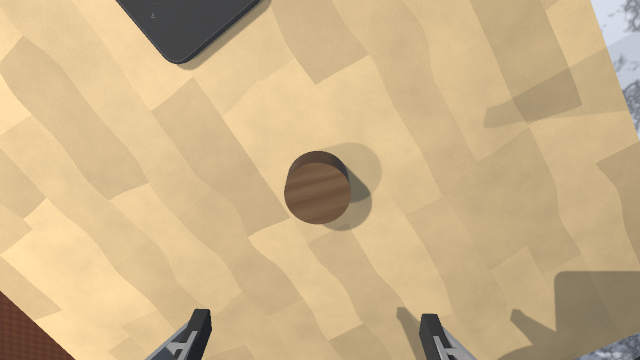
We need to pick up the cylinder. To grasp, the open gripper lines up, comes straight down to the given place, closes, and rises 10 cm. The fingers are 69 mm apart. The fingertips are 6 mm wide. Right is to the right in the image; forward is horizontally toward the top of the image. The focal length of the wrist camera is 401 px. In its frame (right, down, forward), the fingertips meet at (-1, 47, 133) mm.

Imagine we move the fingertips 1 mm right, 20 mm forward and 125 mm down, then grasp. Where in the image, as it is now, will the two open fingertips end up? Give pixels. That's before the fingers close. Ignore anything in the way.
(263, 150) and (377, 152)

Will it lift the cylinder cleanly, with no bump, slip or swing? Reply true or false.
false

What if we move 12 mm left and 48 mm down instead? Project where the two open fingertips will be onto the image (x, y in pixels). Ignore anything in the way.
(212, 245) and (368, 248)

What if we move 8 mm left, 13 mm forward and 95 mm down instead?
(240, 178) and (367, 181)

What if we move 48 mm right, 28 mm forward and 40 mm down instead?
(350, 194) and (523, 198)

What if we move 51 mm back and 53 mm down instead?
(248, 328) and (386, 331)

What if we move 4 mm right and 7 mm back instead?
(224, 335) and (429, 339)

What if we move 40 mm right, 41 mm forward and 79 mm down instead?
(330, 136) and (474, 139)

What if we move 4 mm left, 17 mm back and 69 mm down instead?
(242, 253) and (378, 256)

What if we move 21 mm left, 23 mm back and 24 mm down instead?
(181, 324) and (350, 328)
